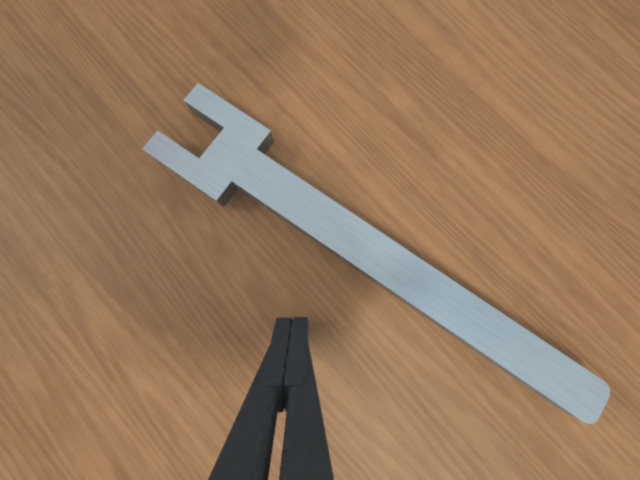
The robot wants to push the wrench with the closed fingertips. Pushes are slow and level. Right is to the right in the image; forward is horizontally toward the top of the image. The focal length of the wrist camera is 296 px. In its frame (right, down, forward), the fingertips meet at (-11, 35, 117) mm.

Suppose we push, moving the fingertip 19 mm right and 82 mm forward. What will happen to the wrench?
It slides, and turns clockwise by about 20° (seen from above).
